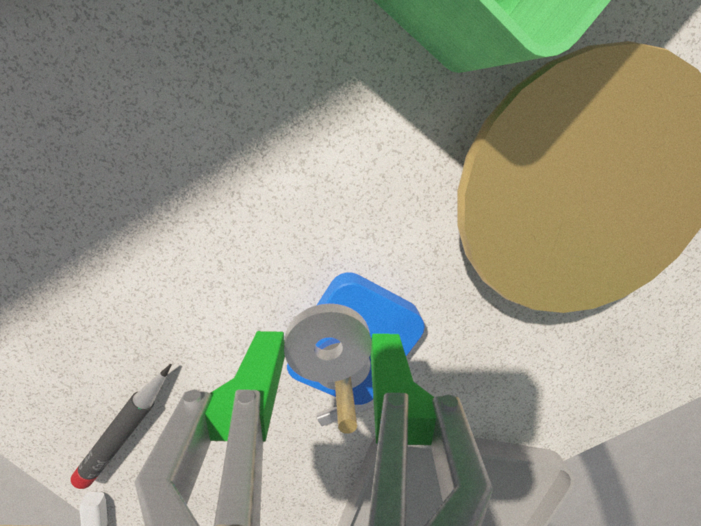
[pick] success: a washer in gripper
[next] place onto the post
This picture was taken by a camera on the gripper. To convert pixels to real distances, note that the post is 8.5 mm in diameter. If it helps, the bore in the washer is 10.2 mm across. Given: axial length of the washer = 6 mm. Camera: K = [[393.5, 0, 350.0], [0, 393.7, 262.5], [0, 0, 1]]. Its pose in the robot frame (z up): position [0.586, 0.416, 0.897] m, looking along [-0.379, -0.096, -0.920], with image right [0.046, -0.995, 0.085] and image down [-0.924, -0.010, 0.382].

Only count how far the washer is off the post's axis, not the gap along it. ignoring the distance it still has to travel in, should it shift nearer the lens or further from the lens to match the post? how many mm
further from the lens, 52.5 mm
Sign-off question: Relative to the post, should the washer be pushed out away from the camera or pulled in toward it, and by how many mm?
Out away from the camera, 52.5 mm
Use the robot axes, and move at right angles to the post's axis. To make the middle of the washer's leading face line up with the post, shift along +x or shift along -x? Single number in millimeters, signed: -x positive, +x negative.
+51.7
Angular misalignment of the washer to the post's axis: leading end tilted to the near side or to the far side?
near side
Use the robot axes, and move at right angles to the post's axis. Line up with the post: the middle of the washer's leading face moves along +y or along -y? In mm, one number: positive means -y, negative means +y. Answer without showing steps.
+10.5
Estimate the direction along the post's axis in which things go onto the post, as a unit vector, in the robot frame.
[0.00, 0.00, -1.00]
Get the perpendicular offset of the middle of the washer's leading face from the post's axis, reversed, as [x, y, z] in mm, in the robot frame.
[-51.7, -10.5, 0.0]
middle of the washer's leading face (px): [327, 339]
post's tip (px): [347, 426]
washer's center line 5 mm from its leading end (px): [328, 347]
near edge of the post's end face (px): [347, 419]
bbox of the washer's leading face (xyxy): [285, 303, 369, 371]
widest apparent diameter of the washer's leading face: 85 px
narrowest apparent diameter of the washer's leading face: 68 px
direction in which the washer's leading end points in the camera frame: [-0.11, -0.45, 0.89]
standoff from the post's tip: 9.2 mm
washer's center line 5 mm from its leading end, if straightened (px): [328, 347]
